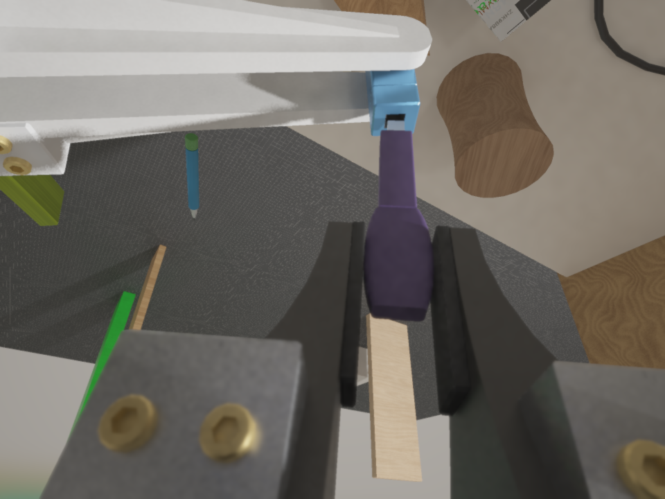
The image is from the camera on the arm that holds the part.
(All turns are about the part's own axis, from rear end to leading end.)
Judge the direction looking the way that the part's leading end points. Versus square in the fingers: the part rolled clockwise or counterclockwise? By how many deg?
0°
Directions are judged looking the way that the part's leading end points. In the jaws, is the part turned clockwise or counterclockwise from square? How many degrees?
0°
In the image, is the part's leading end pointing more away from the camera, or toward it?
Away
